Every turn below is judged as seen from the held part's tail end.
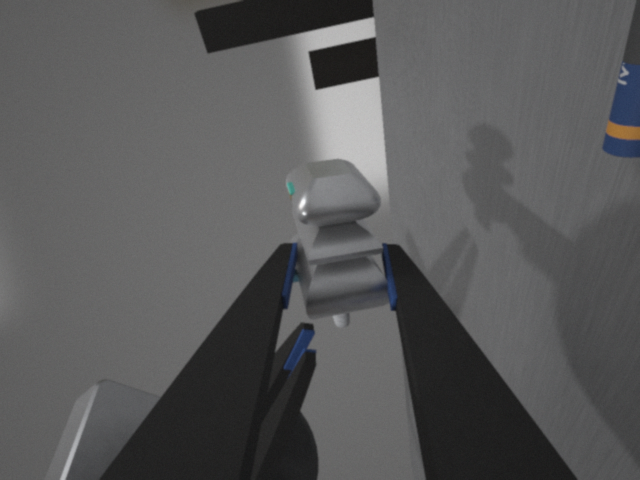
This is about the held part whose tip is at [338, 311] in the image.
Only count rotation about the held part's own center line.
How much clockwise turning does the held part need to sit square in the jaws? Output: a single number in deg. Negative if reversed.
14
